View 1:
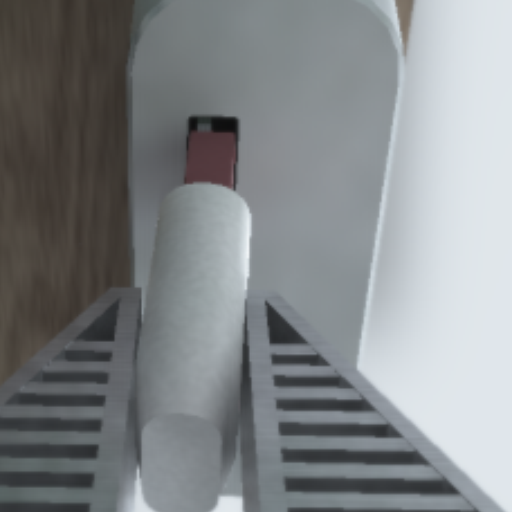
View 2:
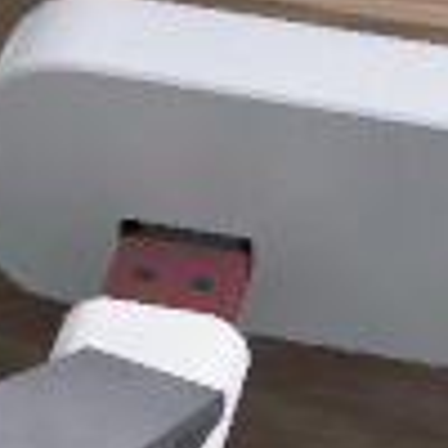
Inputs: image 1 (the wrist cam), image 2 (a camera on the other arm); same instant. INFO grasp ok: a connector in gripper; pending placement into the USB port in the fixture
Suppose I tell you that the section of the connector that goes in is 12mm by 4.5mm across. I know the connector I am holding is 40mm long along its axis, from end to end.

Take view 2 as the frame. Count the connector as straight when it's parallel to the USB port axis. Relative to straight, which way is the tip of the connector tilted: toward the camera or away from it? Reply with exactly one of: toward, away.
toward
